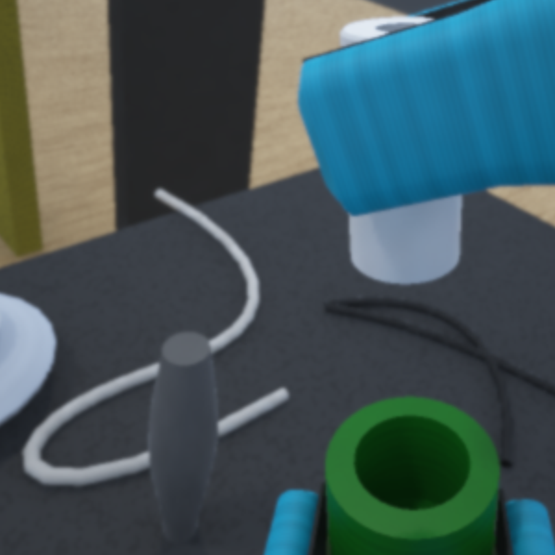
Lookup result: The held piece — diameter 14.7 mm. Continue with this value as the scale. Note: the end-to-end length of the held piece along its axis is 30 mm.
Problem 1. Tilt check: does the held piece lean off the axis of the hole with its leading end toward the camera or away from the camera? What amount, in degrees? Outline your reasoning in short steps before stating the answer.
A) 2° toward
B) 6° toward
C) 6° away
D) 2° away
If it were straight, the held piece would be seen about 61° from end-on
It's seen about 59° from end-on
Its back end leans 61 - 59 = 2° toward the camera, so its leading end points away from the camera
So: D
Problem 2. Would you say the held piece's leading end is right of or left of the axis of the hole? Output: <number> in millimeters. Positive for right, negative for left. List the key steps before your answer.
Leading end at [405, 252], hole at [411, 458]
Gap along the axis ≈ 38.3 mm
Pushed straight in, it lands at [403, 463]
Its miss has a component of 8.6 px left
Scale that way ≈ 6.21 px/mm
Offset = 8.6 / 6.21 = 1.4 mm
So: -1.4
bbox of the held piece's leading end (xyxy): [351, 226, 459, 283]
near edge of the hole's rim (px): [411, 510]
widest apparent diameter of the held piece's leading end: 108 px
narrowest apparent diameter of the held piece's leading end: 57 px
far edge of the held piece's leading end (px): [405, 226]
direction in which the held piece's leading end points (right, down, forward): [0.02, 0.91, 0.41]
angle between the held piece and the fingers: 73°
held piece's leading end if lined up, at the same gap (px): [415, 249]
